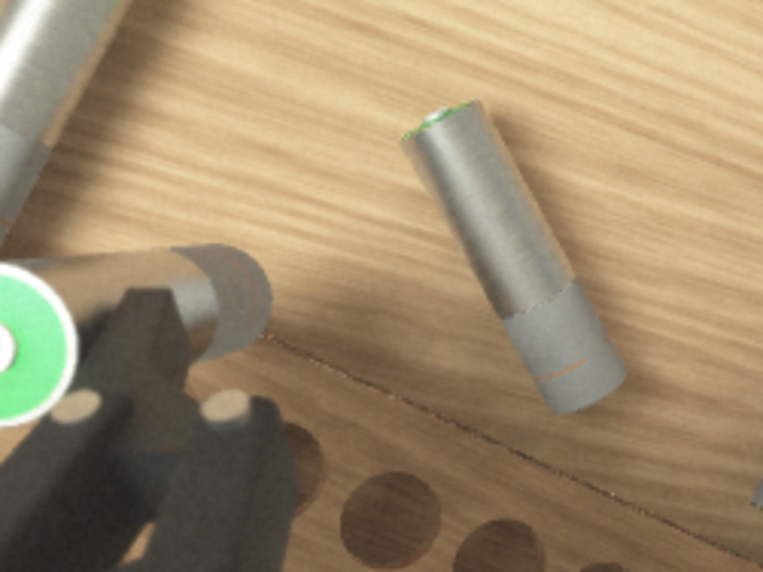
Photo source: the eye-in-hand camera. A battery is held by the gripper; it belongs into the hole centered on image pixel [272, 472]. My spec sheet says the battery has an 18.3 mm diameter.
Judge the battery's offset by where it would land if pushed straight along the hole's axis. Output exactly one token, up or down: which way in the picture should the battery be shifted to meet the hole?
down
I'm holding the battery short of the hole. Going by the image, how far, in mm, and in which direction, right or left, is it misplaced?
8.6 mm, left
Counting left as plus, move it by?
-8.6 mm
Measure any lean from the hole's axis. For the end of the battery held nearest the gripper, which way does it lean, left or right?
left
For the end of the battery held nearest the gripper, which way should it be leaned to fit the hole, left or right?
right
